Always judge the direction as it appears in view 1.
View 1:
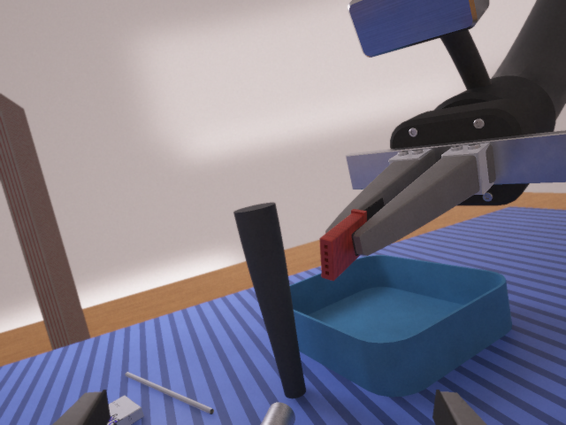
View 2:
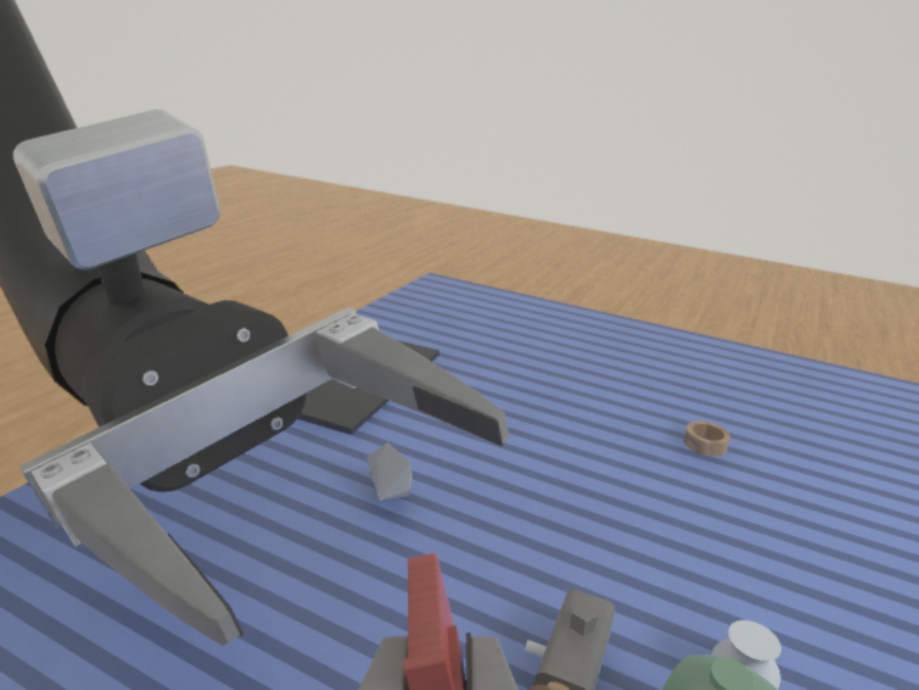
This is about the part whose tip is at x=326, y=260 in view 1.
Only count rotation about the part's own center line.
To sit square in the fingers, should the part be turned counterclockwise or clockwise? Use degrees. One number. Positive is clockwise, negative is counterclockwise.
-11

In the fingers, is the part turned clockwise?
Yes

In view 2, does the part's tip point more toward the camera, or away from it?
Away
